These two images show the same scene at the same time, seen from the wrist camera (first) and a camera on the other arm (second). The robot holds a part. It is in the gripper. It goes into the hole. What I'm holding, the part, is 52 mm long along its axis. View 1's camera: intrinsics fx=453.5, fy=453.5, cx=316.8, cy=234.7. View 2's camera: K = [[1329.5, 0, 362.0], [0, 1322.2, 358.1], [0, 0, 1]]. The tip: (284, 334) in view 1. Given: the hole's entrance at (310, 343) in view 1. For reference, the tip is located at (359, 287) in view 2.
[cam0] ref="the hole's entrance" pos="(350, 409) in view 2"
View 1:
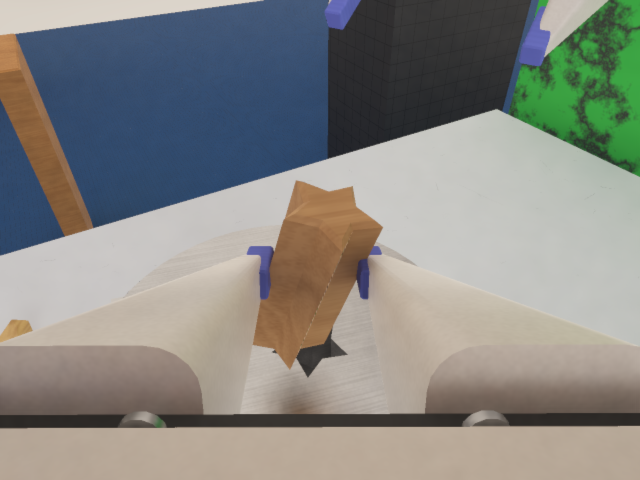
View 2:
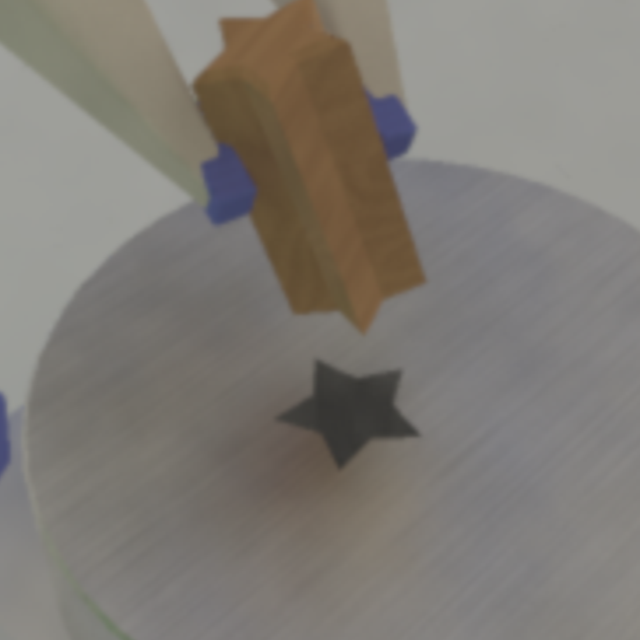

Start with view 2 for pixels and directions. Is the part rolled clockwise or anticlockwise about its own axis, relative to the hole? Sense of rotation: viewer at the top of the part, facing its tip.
Anticlockwise
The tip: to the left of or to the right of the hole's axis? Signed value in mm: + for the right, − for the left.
0.6
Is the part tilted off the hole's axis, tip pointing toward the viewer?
No
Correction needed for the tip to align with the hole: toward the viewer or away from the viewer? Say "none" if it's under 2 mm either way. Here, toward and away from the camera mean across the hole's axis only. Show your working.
View 2: tip at (359, 287), hole at (350, 409)
View 1: tip at (284, 334), hole at (310, 343)
Let g be the gap along the axis, d the offset away from view 2's camera, and s the offset to the right in view 2
s ≈ 0.6 mm
In view 2 it looks 20.4 mm out along the axis: 0.65 g + 0.76 d = 20.4
In view 1 it looks 2.7 mm out along the axis: 0.61 g - 0.65 d + 0.46 s = 2.7
Solving: g = 17.0 mm, d = 12.3 mm
Answer: Toward
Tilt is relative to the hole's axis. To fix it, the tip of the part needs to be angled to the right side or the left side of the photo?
It needs to be angled to the left side.
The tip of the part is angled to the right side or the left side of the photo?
It is angled to the right side.
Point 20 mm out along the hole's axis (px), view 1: (308, 303)
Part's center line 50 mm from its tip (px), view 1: (330, 214)
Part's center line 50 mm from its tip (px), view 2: (270, 52)
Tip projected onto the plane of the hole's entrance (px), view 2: (356, 356)
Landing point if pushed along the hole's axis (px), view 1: (287, 368)
